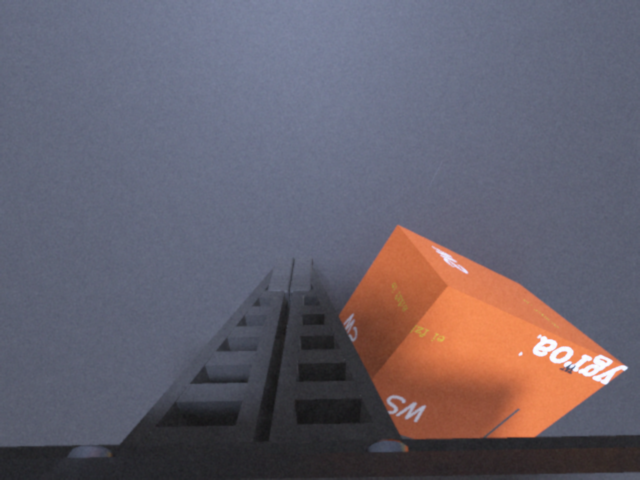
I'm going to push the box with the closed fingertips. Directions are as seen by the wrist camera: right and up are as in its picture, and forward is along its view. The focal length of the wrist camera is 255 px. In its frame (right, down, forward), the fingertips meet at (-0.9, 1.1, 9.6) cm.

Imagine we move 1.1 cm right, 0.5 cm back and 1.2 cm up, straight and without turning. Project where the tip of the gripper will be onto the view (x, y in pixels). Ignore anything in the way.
(325, 238)

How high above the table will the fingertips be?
1.5 cm

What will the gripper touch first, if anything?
Nothing
